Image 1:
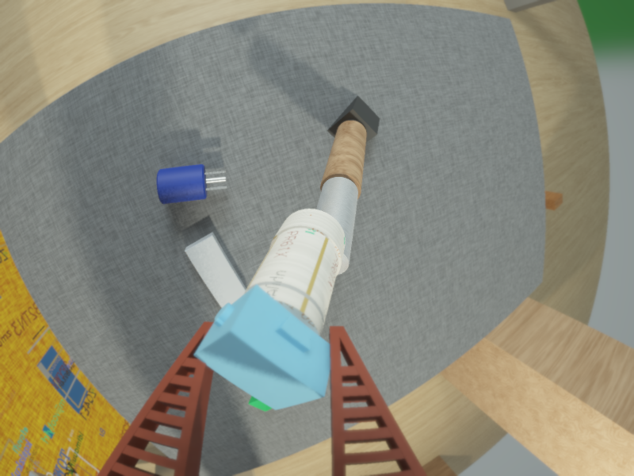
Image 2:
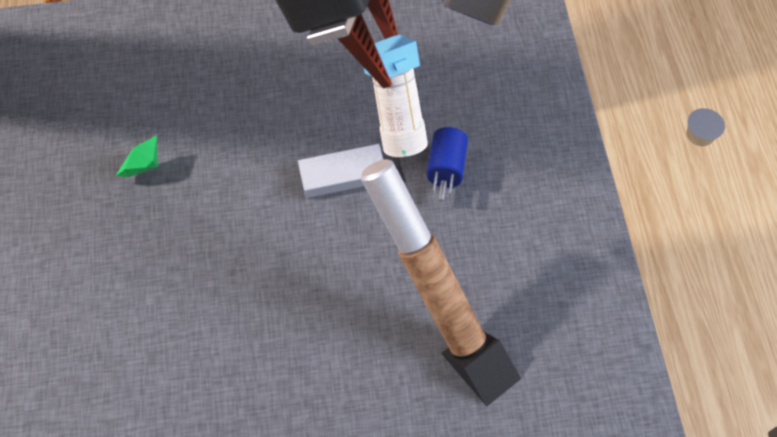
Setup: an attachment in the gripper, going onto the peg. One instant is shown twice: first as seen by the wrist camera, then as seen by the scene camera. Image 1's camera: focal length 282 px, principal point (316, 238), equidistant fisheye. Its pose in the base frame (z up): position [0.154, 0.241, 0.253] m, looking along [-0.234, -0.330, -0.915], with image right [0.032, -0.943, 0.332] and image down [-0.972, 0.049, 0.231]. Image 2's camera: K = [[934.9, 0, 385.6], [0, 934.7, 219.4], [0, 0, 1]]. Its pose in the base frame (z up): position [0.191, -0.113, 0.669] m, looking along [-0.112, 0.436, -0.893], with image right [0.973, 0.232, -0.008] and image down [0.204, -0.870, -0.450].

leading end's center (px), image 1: (312, 238)
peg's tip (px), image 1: (324, 264)
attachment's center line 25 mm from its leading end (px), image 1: (299, 272)
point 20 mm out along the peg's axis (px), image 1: (318, 297)
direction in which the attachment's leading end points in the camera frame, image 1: [0.19, -0.48, 0.86]
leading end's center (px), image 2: (405, 146)
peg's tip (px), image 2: (375, 167)
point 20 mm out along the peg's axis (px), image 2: (362, 142)
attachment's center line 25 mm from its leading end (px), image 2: (399, 112)
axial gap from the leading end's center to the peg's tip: 5.9 mm
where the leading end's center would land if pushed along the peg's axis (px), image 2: (409, 154)
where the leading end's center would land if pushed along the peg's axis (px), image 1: (315, 229)
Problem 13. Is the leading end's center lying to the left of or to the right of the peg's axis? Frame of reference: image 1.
left
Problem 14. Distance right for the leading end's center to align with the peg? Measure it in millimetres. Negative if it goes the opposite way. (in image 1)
+8.5
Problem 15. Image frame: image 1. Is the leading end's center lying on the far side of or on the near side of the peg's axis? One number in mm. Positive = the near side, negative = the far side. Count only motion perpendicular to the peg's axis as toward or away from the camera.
+23.7
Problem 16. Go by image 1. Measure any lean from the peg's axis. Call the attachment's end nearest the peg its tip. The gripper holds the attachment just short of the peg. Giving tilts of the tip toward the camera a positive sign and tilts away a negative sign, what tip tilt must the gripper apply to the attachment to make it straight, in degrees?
+17°
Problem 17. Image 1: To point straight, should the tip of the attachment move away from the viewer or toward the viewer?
toward
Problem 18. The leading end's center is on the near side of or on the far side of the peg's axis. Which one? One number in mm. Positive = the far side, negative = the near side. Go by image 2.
-7.0
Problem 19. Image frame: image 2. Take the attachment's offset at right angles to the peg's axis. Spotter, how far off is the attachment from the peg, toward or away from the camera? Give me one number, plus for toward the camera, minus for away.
+7.0 mm
